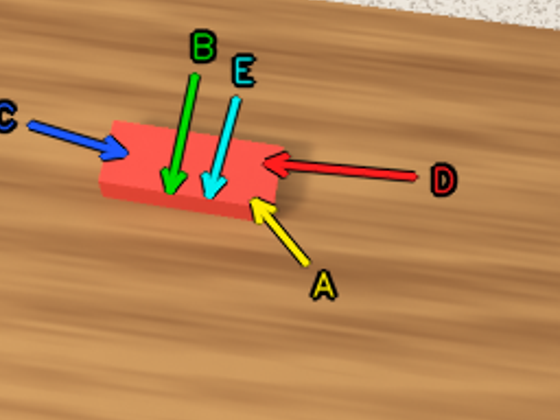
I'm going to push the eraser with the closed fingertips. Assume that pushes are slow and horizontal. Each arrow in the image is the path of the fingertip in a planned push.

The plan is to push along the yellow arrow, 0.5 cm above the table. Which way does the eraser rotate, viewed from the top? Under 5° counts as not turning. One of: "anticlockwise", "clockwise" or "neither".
anticlockwise
